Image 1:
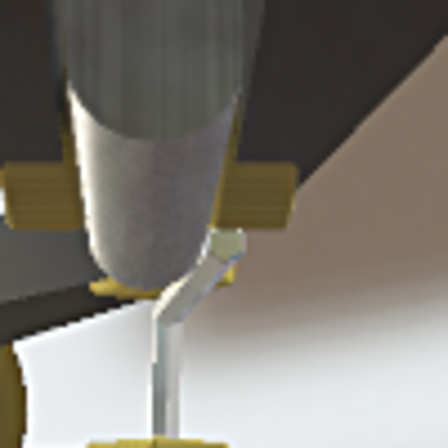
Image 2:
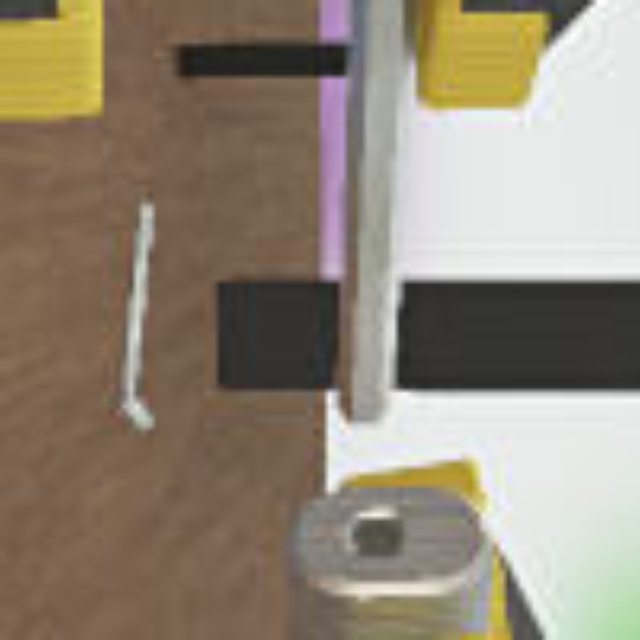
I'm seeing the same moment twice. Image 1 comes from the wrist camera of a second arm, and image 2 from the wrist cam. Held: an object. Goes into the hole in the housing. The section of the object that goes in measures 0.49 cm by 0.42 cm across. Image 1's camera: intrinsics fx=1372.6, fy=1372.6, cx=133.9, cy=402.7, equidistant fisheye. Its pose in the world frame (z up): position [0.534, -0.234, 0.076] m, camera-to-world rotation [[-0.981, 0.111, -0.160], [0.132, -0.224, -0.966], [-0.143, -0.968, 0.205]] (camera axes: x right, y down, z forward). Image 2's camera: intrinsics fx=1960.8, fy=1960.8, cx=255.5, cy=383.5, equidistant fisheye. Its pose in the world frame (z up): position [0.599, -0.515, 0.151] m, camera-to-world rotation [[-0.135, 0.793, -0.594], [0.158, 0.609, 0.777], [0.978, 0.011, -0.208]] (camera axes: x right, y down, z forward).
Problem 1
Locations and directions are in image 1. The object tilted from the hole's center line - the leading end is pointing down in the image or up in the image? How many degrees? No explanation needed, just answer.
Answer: 2° down
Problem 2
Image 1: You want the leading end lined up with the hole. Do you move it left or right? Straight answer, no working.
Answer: left
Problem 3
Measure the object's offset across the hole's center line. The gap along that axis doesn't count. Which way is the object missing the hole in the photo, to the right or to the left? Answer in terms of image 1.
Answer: It's missing it to the right.
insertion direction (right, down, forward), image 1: [0.00, -0.11, -0.99]
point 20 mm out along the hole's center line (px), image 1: (146, 260)
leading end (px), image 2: (363, 409)
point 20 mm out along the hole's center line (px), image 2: (376, 367)
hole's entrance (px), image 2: (376, 533)
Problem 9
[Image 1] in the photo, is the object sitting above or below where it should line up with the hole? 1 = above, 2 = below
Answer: 2
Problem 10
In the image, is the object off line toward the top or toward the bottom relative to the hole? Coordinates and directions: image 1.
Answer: Toward the bottom
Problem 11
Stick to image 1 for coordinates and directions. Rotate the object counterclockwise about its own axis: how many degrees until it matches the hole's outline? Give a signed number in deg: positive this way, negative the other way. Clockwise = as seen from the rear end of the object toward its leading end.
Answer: -2
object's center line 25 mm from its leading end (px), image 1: (196, 278)
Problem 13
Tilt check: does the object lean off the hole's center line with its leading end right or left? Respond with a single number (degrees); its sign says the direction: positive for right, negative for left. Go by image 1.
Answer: 5
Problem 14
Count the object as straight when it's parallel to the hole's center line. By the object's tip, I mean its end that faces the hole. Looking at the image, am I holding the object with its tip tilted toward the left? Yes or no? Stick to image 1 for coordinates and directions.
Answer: No
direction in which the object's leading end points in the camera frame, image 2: [0.01, 0.65, 0.76]
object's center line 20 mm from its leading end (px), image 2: (371, 249)
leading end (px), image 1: (225, 242)
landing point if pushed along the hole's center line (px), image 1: (229, 229)
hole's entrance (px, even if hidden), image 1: (147, 221)
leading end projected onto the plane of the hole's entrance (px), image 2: (363, 459)
